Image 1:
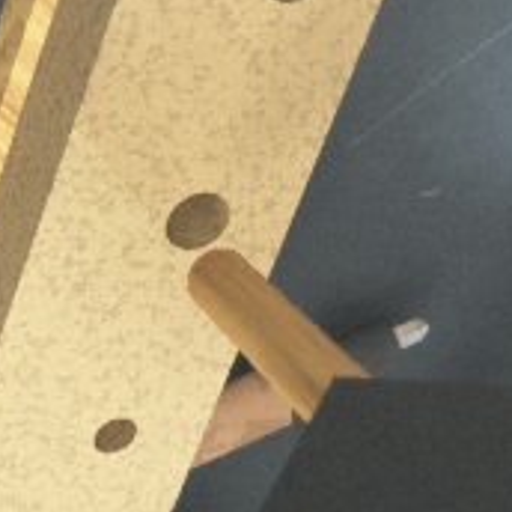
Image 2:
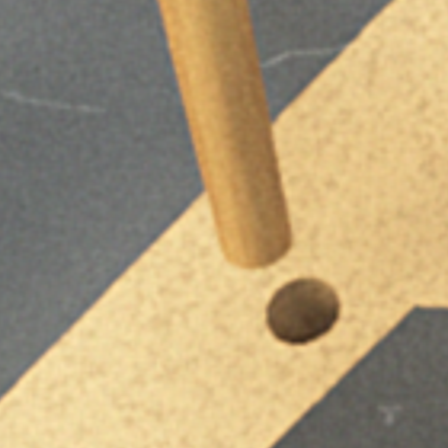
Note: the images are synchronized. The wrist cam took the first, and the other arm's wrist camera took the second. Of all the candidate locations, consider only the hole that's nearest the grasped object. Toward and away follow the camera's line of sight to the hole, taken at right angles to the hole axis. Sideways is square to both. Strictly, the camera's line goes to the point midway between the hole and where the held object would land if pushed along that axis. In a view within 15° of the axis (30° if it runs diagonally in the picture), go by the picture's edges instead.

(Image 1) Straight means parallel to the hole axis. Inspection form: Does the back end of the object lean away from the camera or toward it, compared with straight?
The back end leans 11.5° toward the camera.

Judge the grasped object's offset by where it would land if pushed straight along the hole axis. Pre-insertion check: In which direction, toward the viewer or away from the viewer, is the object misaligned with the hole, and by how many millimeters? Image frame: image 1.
Toward the viewer, 1.6 mm

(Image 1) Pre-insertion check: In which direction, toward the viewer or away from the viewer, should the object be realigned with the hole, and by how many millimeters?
Away from the viewer, 1.6 mm

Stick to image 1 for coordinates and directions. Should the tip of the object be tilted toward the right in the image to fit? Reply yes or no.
yes

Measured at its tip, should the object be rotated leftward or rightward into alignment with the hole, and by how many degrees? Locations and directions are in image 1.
Rightward, 6.8°

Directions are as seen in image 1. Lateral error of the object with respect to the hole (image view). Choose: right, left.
Left

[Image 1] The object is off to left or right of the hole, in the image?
Left

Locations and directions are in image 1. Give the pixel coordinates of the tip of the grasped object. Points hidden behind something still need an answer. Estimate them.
(215, 276)

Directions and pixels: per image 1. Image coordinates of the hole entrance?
(198, 221)

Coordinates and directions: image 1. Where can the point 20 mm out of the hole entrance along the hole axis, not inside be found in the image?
(270, 332)

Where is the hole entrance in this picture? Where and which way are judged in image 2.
(302, 310)

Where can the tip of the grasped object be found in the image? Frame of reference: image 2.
(257, 245)

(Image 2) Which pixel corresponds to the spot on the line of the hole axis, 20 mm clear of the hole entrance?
(246, 204)

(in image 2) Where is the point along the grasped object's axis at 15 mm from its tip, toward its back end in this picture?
(231, 127)

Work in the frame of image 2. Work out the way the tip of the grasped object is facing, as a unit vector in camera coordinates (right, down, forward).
[0.01, 0.68, 0.74]

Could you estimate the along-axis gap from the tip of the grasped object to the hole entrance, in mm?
10.6 mm

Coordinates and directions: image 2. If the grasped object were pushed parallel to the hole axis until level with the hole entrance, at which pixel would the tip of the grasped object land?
(286, 299)

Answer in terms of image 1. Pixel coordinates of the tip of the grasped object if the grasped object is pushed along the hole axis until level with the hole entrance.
(180, 220)

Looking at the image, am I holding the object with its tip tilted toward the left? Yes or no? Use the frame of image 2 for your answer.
Yes

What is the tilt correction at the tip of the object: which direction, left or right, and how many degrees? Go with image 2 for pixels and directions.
Right, 10.6°
